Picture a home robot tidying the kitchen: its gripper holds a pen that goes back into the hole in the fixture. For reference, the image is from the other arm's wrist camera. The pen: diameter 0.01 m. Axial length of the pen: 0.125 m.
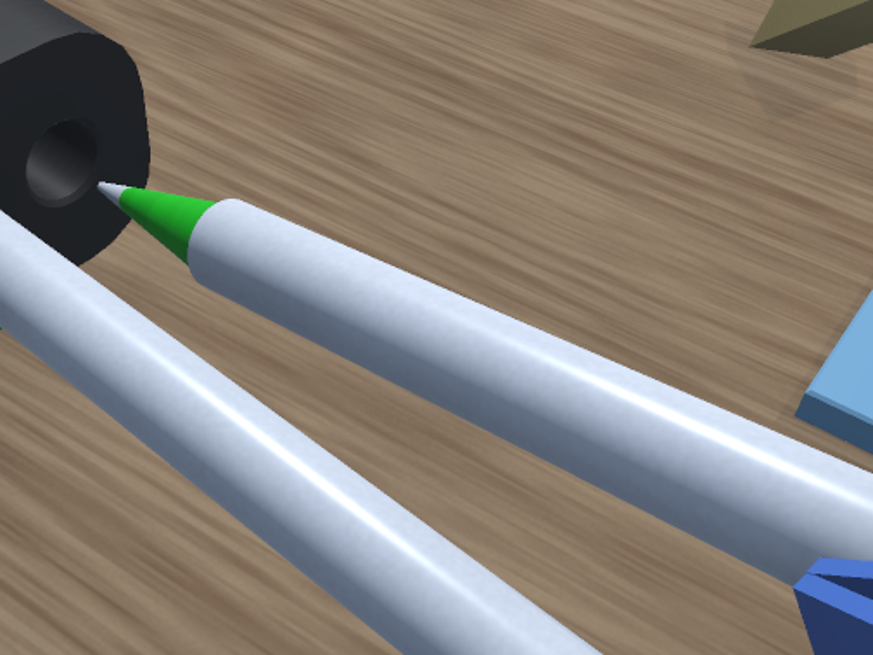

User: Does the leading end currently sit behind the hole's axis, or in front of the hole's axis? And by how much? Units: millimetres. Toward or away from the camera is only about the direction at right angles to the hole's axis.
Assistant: in front, 0.1 mm
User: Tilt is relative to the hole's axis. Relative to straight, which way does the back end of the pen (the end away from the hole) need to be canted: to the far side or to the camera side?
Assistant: Far side
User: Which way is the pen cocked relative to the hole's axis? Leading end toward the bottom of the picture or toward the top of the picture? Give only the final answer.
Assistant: down
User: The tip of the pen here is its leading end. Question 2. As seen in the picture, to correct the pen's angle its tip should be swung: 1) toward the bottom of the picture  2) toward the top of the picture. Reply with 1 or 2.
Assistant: 2
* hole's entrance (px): (66,162)
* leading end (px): (100,186)
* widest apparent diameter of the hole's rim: 86 px
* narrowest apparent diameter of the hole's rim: 62 px
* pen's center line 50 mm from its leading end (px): (428,340)
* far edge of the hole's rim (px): (91,179)
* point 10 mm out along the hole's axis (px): (119,199)
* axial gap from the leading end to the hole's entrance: 6.6 mm
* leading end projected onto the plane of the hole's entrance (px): (65,162)
